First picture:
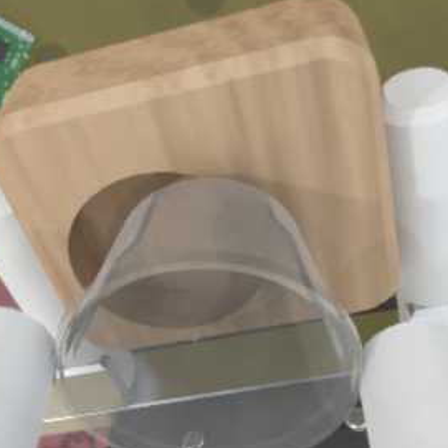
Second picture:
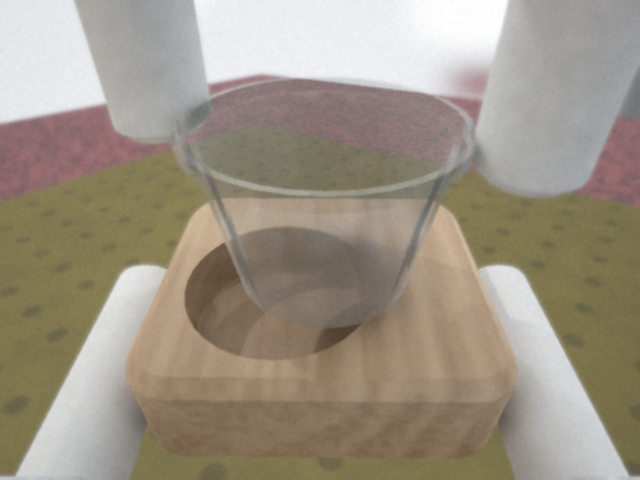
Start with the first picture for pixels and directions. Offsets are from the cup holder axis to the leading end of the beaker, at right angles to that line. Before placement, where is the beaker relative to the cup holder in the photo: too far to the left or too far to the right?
It's too far to the right.
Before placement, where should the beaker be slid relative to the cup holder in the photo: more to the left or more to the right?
It should be slid more to the left.
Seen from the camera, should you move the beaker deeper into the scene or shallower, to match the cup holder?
Deeper
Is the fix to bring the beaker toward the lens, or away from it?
Away from the lens, 4 mm.
